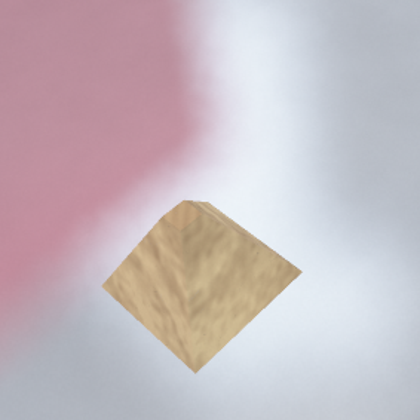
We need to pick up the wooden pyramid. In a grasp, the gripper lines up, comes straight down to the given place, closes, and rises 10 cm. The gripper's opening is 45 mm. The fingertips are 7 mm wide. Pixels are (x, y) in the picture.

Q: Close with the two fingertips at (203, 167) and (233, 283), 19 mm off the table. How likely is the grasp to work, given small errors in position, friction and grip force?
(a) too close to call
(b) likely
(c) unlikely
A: c
